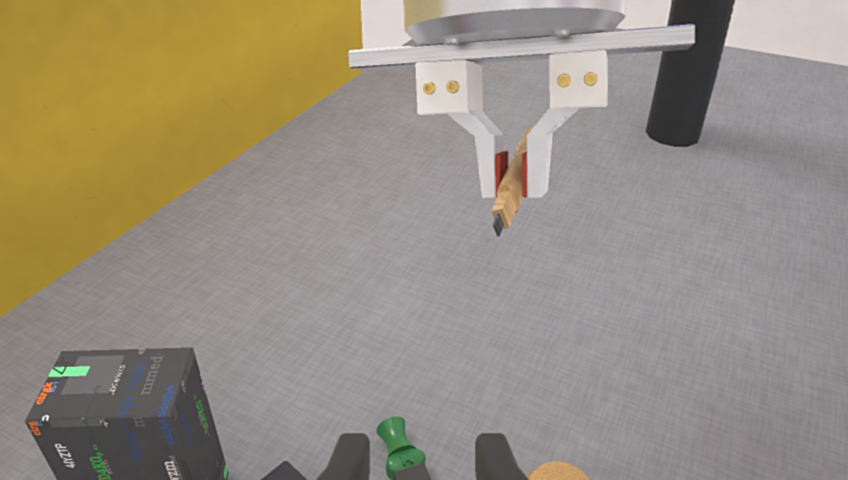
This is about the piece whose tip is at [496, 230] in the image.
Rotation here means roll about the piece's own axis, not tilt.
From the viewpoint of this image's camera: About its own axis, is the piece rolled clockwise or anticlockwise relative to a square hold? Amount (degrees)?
15.1° anticlockwise
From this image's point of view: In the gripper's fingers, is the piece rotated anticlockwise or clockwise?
anticlockwise
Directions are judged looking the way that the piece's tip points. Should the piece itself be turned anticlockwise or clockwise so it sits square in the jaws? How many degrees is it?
15.1° anticlockwise
